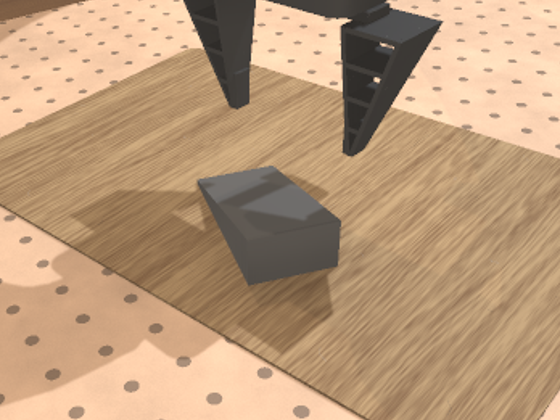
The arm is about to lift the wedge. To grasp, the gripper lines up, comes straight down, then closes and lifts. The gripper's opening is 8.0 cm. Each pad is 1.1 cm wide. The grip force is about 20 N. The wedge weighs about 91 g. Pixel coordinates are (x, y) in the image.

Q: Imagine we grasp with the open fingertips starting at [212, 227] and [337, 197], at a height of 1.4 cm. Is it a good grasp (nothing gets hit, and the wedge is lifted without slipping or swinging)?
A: Yes.
